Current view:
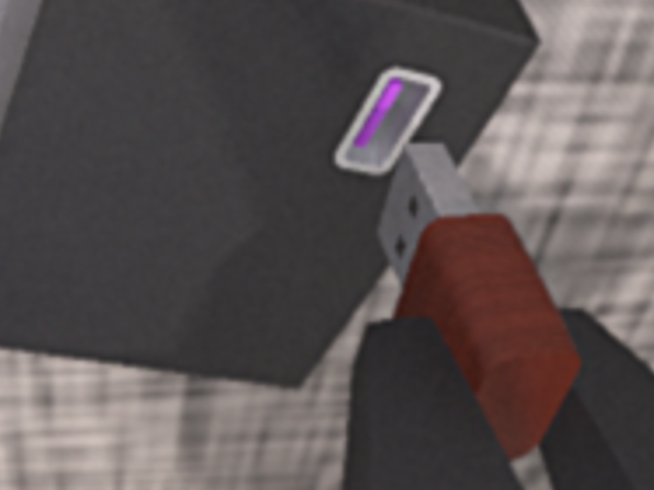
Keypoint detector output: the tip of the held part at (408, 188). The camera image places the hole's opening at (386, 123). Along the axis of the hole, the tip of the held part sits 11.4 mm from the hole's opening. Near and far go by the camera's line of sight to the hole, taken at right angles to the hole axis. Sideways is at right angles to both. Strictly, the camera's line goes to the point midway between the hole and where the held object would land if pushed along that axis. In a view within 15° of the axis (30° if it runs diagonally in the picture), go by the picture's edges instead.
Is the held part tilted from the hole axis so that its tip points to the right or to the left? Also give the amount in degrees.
Left, 6 degrees
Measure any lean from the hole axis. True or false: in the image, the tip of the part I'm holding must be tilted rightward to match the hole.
True
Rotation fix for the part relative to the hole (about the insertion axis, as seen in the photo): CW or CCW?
CW
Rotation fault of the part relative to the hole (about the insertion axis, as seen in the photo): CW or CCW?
CCW
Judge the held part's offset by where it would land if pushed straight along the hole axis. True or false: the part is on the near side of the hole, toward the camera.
True
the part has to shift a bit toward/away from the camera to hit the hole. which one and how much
away, 1.6 mm
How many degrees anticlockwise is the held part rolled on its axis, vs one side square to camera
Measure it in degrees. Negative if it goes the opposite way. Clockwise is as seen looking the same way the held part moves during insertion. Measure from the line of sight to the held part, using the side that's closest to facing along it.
-34
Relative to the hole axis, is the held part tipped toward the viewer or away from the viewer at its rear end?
Toward
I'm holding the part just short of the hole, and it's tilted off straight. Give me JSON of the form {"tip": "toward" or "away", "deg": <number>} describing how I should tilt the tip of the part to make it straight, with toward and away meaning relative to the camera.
{"tip": "toward", "deg": 2}
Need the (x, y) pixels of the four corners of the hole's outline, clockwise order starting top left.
(391, 74), (433, 85), (381, 167), (341, 159)
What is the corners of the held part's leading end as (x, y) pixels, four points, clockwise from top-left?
(402, 141), (443, 141), (414, 230), (375, 232)
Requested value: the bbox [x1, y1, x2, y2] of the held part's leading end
[375, 141, 443, 232]
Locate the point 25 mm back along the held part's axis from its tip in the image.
(496, 375)
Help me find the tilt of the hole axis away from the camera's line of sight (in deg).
45 degrees
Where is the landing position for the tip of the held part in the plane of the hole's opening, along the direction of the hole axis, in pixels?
(383, 112)
